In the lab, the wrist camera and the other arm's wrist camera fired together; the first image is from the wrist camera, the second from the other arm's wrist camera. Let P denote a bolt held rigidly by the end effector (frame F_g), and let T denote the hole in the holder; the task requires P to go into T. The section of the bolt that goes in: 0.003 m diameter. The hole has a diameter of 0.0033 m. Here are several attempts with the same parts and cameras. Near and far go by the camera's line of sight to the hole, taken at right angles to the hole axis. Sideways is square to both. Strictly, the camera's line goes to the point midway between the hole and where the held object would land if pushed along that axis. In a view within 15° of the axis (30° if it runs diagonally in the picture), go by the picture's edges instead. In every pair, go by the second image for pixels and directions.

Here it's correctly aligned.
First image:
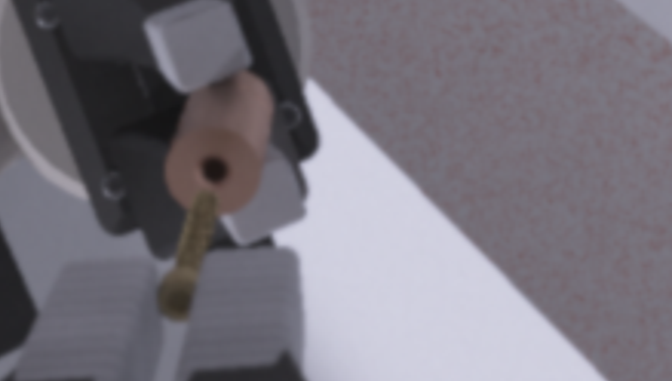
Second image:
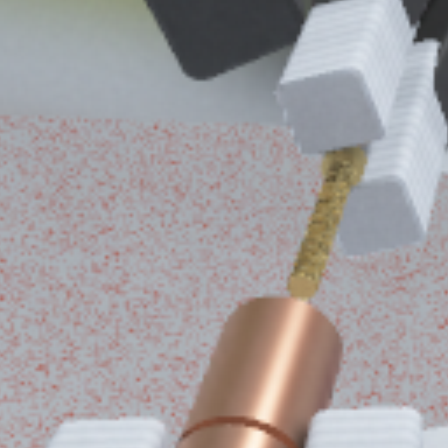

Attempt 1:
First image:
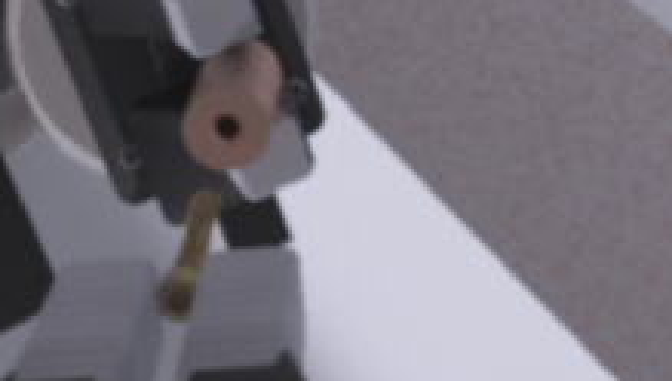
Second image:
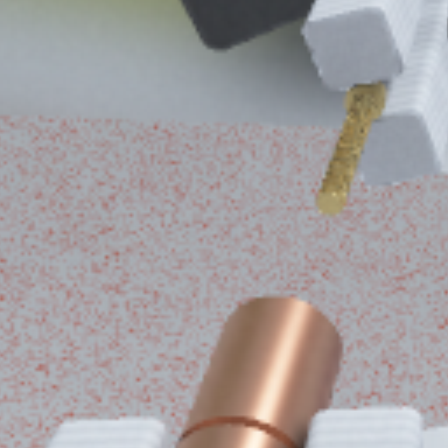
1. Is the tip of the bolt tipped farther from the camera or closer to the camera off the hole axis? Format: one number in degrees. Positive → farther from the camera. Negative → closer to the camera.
0
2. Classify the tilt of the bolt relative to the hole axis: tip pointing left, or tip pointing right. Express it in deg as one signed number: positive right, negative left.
0
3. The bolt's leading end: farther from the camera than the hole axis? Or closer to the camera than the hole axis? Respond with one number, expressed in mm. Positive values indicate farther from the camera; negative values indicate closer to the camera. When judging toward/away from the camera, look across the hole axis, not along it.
-0.1
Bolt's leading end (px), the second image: (329, 205)
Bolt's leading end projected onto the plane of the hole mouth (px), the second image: (282, 345)
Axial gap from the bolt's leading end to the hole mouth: 23.4 mm

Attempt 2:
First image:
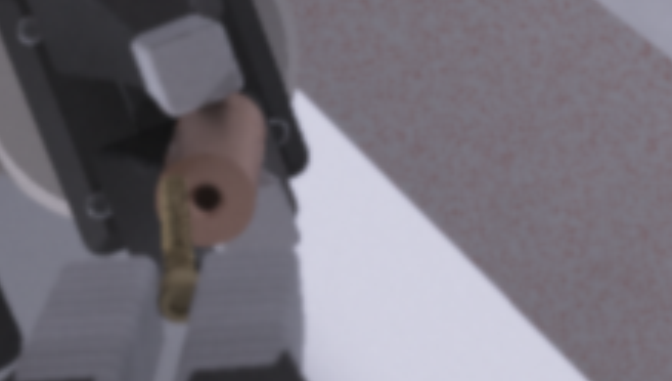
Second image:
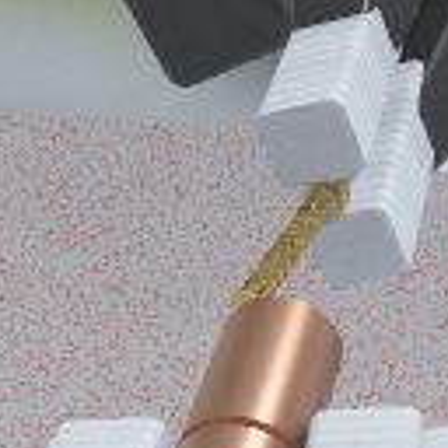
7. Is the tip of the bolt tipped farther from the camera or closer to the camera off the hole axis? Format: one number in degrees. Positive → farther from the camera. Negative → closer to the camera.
-2
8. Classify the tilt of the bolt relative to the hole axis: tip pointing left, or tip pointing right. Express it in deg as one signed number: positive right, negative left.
-9
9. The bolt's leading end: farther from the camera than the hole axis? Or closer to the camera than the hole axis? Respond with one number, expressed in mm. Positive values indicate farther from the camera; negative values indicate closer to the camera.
-0.5
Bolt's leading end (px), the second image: (246, 307)
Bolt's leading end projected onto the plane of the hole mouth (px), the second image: (238, 326)
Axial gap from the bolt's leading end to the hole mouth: 3.0 mm
